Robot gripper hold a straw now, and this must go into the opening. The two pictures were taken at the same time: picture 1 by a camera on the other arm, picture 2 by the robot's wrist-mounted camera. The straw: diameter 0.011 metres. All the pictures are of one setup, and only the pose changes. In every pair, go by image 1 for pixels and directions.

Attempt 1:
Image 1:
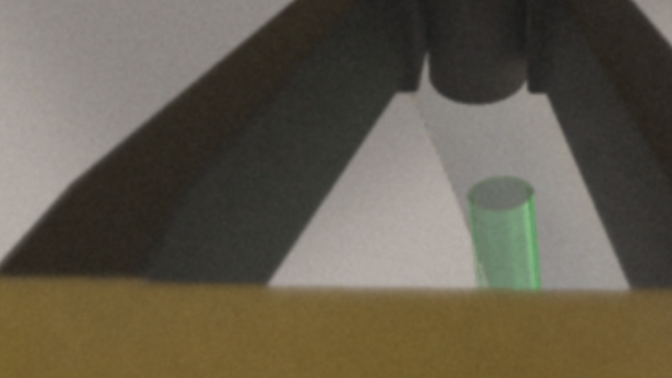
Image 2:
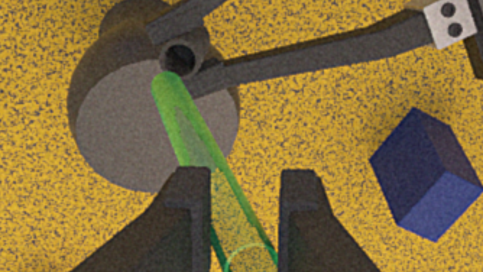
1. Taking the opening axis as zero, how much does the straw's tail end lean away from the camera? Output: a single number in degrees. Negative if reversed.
-13
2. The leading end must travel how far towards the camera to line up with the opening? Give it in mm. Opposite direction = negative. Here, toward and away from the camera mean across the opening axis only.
2.3
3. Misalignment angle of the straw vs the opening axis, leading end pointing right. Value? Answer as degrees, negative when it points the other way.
-4
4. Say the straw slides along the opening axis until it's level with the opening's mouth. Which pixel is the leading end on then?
[498, 62]
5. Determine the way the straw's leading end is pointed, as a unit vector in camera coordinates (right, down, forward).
[-0.07, -0.92, -0.40]
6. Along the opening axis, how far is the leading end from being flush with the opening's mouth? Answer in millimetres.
27.4 mm

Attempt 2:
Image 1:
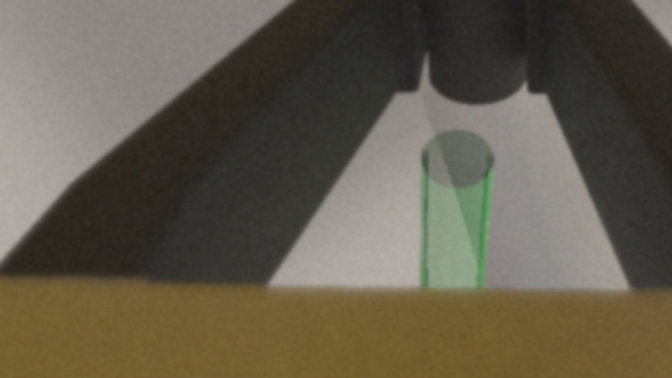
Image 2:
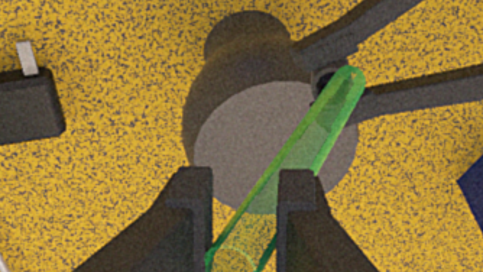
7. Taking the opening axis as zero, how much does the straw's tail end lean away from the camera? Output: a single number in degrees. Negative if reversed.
10
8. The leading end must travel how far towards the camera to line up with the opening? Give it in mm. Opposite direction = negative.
-6.5
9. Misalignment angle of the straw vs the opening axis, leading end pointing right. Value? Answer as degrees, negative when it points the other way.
3
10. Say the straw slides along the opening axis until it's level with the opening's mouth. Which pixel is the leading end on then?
[455, 101]
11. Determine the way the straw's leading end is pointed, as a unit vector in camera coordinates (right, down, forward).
[0.07, -0.69, -0.72]
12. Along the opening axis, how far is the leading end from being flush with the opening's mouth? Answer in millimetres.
11.2 mm

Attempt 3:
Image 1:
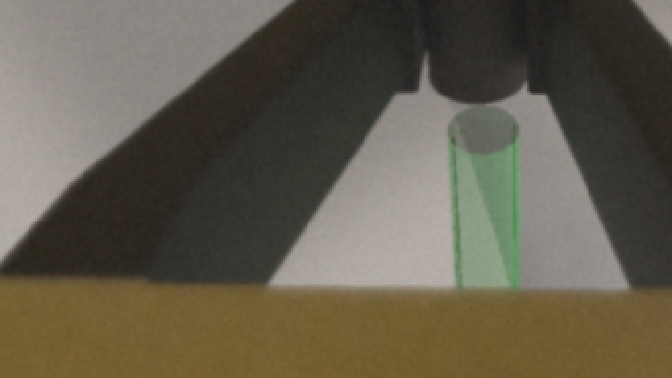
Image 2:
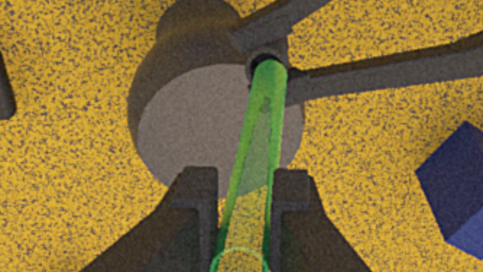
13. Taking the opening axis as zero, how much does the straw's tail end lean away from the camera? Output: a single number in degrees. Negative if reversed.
1
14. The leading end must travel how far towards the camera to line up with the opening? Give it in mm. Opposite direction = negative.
-1.8
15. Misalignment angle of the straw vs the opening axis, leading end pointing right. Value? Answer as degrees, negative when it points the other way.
0
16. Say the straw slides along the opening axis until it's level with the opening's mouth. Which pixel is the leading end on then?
[482, 80]
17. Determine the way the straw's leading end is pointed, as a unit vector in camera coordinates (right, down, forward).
[0.01, -0.80, -0.59]
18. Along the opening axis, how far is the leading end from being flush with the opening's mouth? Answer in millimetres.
9.8 mm

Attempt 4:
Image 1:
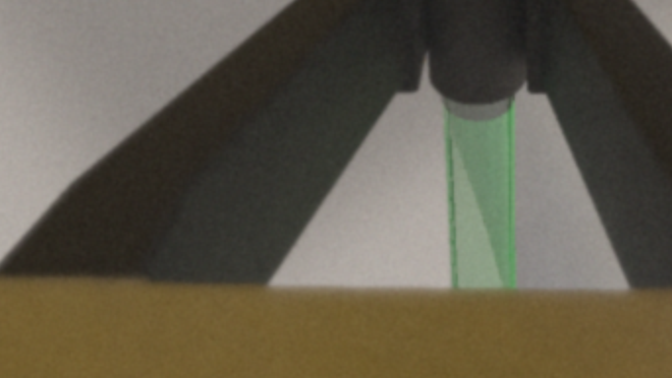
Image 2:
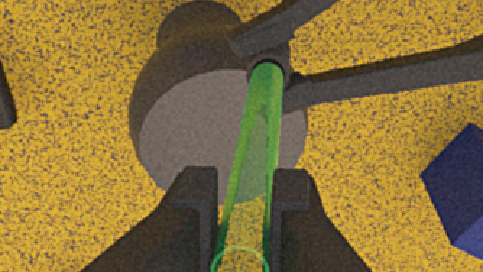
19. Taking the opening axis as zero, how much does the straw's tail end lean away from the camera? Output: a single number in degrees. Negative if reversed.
0
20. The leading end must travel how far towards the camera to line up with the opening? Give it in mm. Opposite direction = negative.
0.0
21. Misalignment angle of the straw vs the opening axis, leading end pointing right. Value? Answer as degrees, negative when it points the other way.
0
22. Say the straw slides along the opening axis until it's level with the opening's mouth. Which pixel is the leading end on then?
[478, 72]
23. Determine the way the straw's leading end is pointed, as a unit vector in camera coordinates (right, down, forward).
[0.01, -0.81, -0.59]
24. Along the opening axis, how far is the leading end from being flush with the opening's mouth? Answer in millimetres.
4.9 mm

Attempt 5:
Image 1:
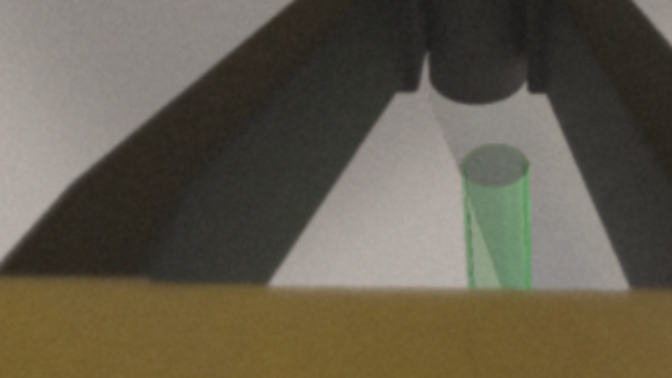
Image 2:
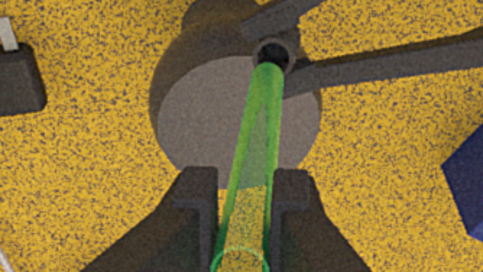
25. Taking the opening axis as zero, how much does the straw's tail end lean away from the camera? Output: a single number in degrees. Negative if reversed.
-3
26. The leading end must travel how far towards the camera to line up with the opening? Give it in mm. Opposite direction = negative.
1.0
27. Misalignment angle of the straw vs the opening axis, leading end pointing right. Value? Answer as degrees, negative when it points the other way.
-1
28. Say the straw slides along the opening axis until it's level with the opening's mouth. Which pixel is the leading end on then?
[493, 68]
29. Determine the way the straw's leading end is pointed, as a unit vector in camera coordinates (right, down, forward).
[-0.01, -0.84, -0.54]
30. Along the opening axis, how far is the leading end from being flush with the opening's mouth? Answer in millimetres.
19.9 mm
